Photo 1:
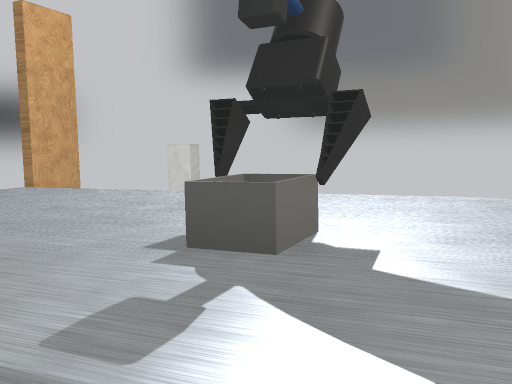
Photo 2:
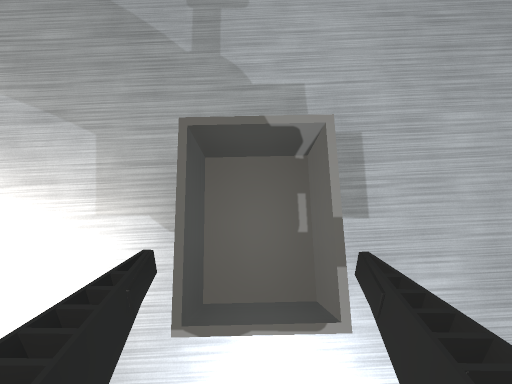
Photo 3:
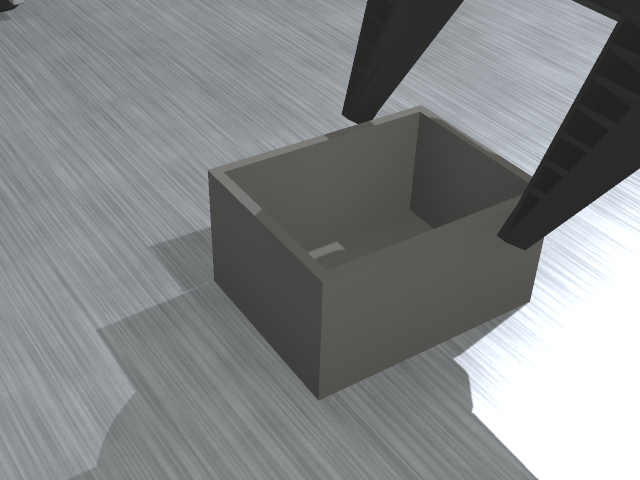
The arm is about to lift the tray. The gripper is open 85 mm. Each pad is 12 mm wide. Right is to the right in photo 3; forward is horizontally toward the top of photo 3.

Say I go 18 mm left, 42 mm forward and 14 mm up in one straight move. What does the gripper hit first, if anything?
The tray
